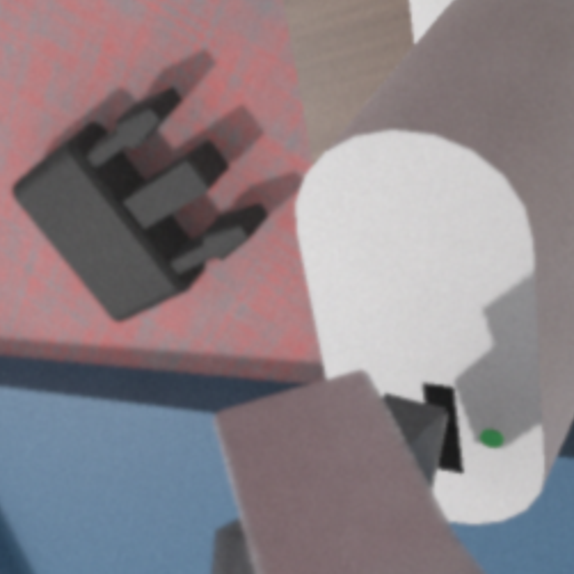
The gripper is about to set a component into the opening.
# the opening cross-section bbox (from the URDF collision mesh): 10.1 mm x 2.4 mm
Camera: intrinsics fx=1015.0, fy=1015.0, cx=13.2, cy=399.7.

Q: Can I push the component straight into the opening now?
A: Not yet. Swing the component's back end 8° right and 19° away from the camera, pivoting on its tip. Turn it 8° counterclockwise, as seen from its back end. Then slide it straight in.
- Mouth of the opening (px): (443, 429)
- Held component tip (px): (427, 457)
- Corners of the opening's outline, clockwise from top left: (424, 384), (451, 388), (461, 472), (435, 467)
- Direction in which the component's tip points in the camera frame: [0.65, -0.32, 0.69]
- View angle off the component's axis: 30°
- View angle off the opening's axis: 46°
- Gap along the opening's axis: 3.9 mm
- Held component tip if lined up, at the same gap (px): (427, 457)
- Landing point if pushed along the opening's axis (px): (443, 429)
